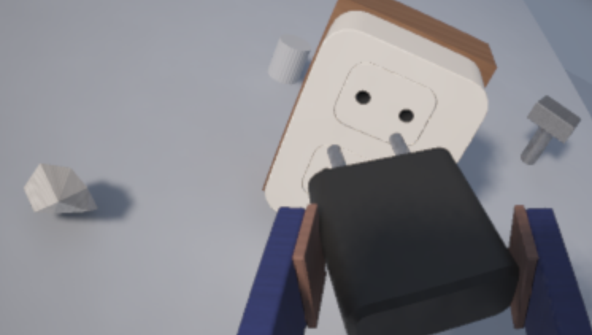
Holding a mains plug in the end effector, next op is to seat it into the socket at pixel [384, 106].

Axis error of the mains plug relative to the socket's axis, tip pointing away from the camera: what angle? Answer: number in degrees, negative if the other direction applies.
-6.3
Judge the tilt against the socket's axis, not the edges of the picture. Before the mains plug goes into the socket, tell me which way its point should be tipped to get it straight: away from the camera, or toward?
Away
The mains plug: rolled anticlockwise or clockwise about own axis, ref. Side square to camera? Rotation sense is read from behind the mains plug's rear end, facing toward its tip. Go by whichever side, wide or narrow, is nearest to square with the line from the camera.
clockwise
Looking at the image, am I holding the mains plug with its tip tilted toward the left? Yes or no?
Yes
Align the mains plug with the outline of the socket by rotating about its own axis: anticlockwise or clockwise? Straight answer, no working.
clockwise
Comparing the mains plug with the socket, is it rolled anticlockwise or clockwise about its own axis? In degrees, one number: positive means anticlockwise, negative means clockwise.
+25.3
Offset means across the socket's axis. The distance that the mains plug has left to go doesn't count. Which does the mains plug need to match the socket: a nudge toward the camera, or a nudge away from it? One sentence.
It needs a nudge away from the camera.
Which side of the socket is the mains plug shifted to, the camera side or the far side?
The camera side, 13 mm.
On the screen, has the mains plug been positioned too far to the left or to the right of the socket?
It has been positioned too far to the left.
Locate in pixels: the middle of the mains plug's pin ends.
(364, 143)
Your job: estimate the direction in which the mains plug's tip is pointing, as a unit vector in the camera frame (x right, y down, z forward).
[-0.34, -0.60, 0.72]
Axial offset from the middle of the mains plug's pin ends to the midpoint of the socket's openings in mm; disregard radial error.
53 mm
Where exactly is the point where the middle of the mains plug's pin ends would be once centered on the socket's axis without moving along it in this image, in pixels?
(375, 182)
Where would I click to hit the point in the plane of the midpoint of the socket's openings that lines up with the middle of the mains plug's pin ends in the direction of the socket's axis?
(376, 74)
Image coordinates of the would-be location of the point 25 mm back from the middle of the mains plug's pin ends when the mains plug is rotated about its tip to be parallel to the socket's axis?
(356, 191)
